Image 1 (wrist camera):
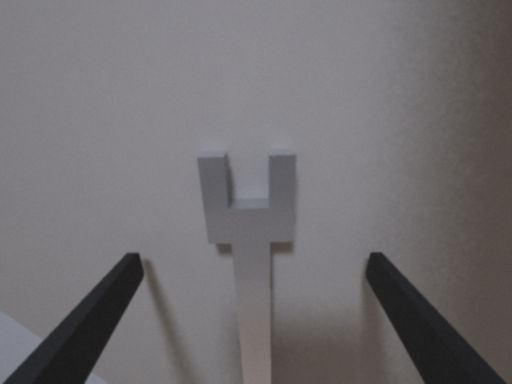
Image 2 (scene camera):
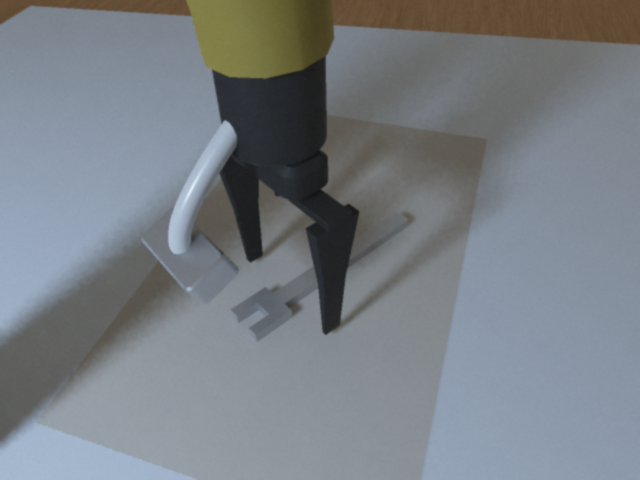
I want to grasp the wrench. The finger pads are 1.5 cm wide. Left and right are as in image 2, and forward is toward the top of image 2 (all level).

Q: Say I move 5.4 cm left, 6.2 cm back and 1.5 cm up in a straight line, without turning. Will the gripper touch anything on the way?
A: No.
